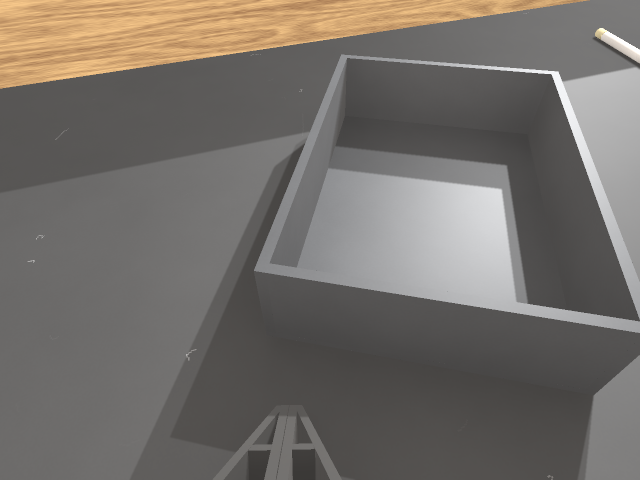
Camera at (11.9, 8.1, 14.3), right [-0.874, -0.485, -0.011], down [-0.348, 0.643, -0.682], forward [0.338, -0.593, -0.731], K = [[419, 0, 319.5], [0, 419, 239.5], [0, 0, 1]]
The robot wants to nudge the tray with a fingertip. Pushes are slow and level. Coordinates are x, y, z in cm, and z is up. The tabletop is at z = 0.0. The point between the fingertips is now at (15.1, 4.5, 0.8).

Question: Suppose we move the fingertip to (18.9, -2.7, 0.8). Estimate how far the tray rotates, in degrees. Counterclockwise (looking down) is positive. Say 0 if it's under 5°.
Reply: -19

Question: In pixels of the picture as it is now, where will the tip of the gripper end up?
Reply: (304, 236)

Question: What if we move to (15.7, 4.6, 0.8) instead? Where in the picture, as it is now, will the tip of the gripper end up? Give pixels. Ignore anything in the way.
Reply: (275, 419)

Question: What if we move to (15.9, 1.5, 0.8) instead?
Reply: (315, 339)
